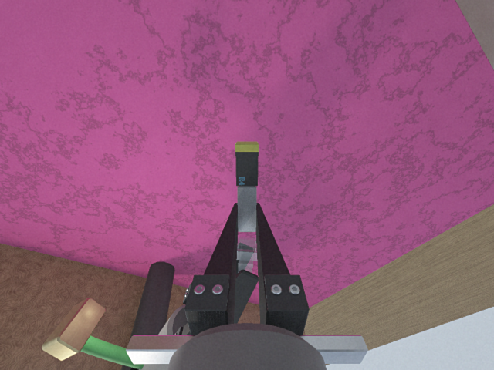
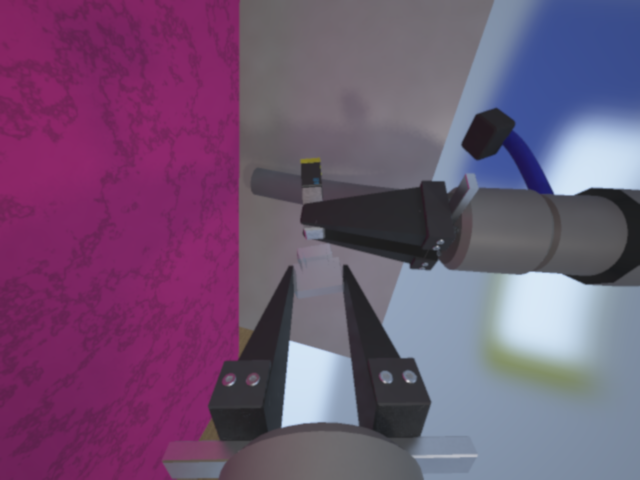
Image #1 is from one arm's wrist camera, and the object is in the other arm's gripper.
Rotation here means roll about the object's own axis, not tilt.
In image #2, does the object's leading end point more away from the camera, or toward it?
Away
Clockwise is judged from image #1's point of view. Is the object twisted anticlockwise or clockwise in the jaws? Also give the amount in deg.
7 deg clockwise
